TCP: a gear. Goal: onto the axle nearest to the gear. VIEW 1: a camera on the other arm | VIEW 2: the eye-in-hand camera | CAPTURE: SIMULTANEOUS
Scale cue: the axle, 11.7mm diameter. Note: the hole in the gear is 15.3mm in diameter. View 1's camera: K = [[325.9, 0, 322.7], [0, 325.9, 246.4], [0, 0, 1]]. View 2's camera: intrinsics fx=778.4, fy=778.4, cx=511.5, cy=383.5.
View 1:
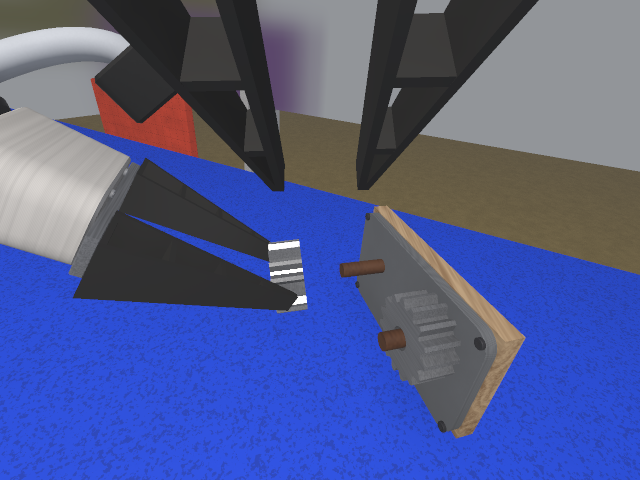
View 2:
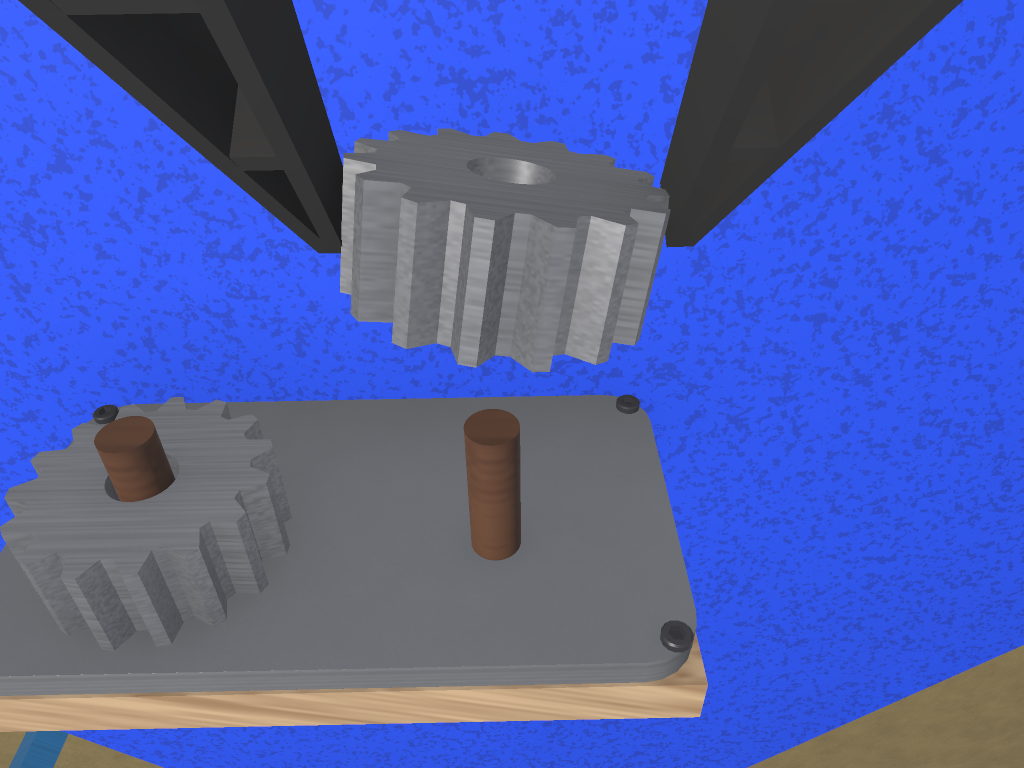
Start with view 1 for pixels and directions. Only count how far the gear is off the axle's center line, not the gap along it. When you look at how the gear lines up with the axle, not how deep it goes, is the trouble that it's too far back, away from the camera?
Yes

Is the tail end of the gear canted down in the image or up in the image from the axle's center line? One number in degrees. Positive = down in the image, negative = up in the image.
+1

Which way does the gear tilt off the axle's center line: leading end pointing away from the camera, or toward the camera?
toward

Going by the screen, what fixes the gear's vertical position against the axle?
Bring it lower

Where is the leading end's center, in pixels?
(303, 273)

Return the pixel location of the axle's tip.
(341, 270)

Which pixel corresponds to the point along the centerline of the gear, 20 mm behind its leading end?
(277, 277)

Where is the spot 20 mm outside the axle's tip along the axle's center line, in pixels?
(317, 273)

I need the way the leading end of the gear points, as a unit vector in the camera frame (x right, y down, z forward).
[0.99, -0.13, 0.08]

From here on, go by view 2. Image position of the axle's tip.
(491, 426)

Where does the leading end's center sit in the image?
(494, 296)

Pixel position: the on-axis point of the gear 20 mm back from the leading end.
(508, 189)

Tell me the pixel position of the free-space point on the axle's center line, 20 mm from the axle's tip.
(488, 347)

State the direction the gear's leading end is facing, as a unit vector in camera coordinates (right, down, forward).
[-0.13, 0.86, 0.49]

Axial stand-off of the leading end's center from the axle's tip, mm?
31 mm

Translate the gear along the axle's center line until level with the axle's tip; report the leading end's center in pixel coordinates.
(498, 427)

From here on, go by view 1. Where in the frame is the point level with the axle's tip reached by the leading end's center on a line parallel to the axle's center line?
(341, 269)
